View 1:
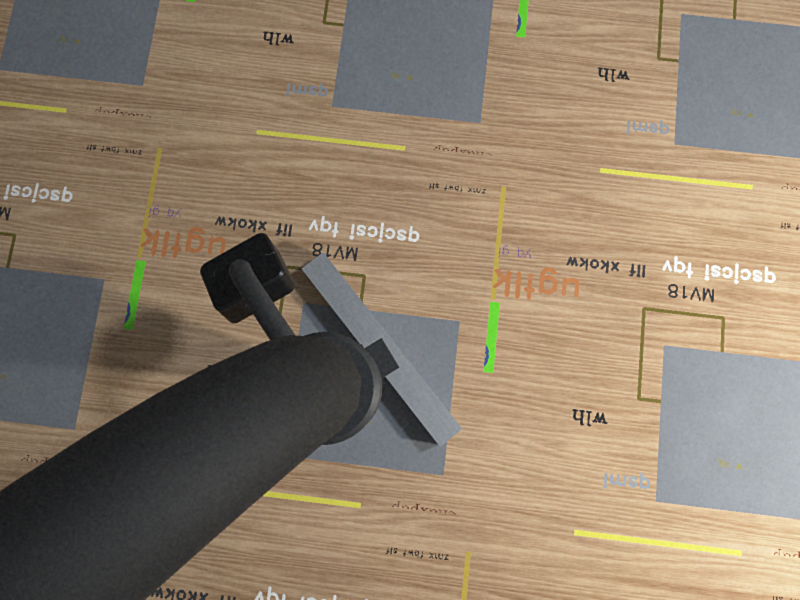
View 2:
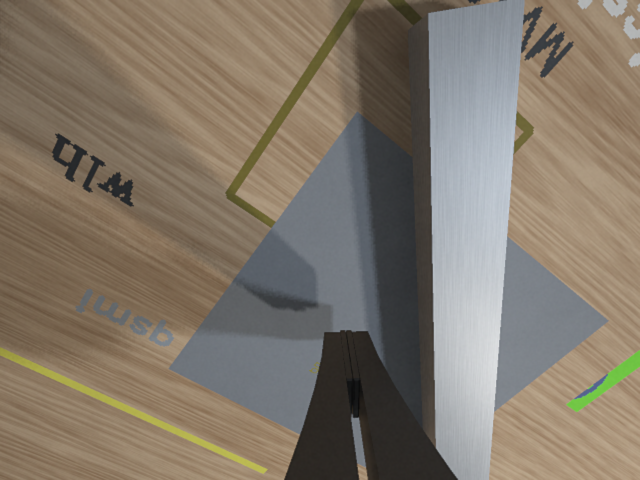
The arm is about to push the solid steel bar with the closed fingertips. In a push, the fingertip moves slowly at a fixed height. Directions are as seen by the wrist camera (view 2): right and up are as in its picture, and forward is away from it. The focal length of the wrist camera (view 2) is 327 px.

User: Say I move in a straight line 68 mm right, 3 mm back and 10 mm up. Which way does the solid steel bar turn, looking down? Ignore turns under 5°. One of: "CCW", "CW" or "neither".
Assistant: CCW
